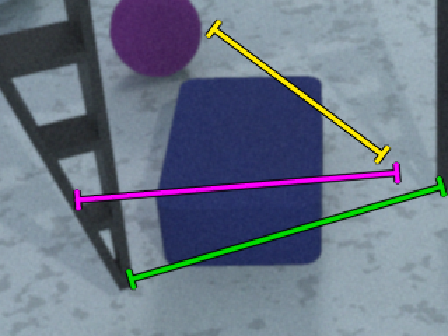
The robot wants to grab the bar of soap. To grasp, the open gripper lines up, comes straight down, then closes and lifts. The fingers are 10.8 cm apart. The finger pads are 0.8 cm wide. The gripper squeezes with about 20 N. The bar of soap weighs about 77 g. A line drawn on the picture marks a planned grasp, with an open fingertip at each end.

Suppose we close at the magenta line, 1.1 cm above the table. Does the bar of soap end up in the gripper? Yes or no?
Yes
